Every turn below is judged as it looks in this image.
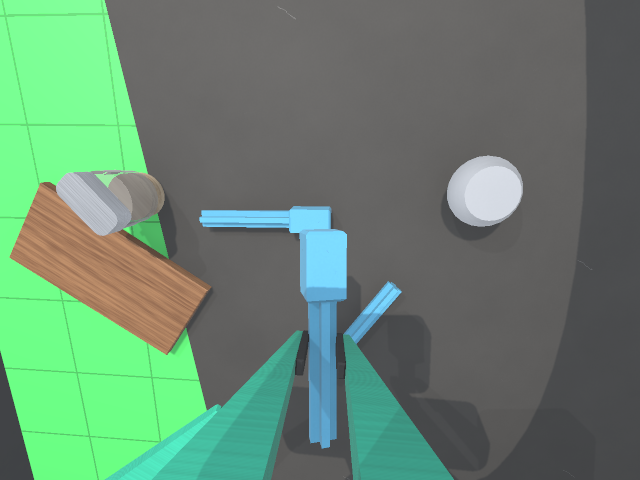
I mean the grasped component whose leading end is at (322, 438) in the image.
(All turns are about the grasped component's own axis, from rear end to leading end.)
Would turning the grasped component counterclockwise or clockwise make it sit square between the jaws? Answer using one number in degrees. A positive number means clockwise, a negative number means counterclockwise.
15

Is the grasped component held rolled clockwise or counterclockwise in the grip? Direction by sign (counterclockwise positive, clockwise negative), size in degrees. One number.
15
